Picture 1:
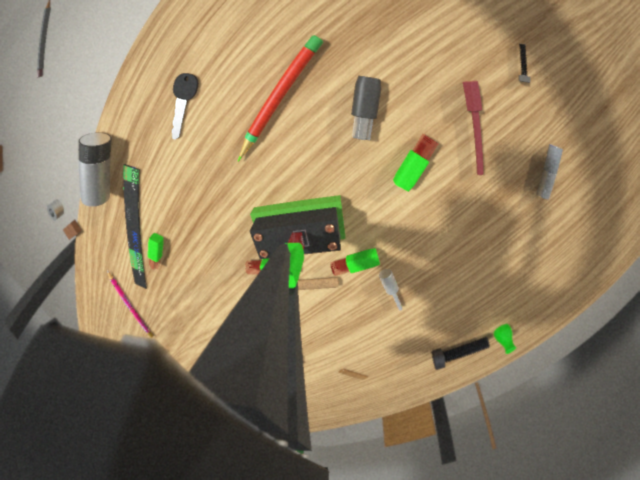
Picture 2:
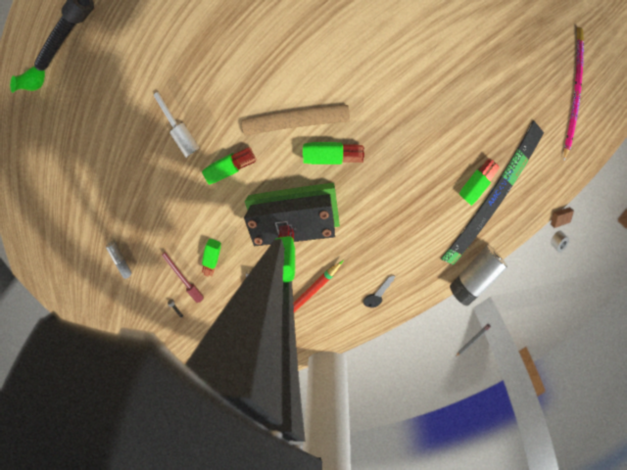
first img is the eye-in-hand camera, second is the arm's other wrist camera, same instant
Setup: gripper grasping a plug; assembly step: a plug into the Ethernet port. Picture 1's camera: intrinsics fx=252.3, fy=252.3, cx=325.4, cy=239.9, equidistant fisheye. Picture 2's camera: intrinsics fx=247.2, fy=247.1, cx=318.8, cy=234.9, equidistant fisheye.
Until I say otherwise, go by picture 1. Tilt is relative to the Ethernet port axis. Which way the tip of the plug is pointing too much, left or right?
It points too much to the right.

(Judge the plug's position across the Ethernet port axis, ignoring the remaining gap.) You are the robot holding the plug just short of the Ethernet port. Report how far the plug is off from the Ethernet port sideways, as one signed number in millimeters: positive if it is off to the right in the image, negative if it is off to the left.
-1.9 mm

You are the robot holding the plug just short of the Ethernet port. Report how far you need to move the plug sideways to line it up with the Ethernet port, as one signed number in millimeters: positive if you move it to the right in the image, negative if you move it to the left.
+1.9 mm
